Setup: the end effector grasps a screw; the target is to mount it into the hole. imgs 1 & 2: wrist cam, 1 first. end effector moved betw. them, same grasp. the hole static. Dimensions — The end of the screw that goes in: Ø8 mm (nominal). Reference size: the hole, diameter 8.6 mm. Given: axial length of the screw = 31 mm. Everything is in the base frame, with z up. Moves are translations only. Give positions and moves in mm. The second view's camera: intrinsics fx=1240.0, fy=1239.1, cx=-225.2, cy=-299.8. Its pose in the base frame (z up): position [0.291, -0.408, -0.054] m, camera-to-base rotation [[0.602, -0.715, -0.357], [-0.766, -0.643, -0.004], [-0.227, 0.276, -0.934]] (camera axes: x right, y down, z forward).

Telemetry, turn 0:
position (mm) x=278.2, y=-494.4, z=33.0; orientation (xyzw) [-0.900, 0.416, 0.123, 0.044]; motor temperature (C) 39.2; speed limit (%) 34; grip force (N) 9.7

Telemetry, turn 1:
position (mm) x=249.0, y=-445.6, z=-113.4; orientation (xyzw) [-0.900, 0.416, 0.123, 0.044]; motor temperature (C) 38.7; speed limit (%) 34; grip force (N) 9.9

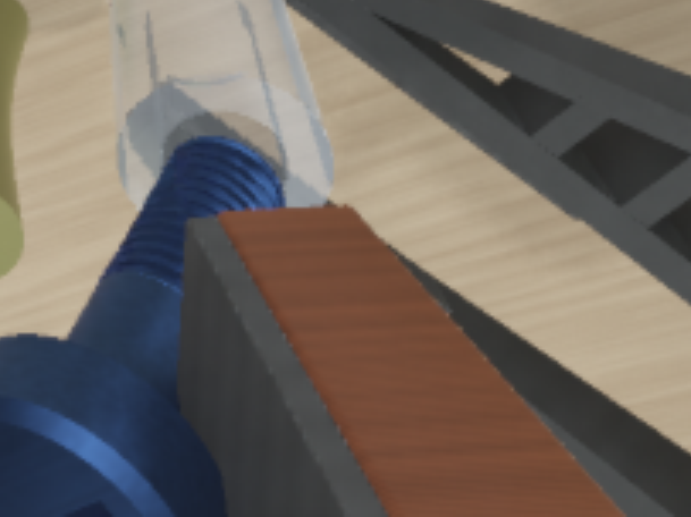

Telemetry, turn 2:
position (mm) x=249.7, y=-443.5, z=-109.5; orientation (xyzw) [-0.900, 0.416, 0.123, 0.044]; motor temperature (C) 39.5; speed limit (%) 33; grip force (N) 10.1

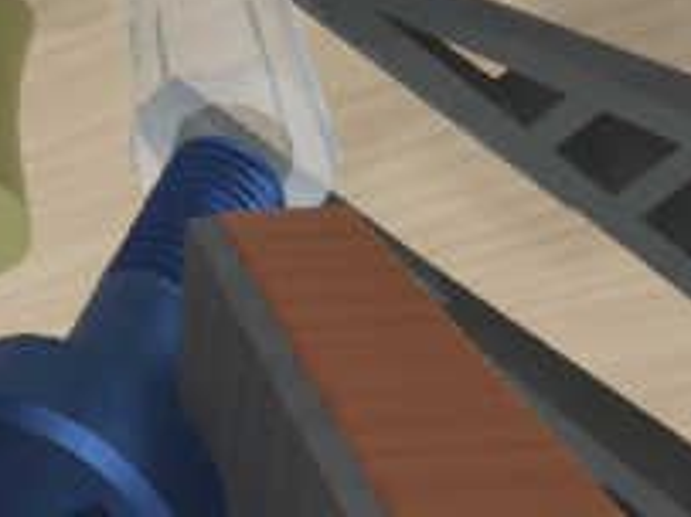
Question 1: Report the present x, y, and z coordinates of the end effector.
x=249.7, y=-443.5, z=-109.5
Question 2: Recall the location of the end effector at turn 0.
x=278.2, y=-494.4, z=33.0
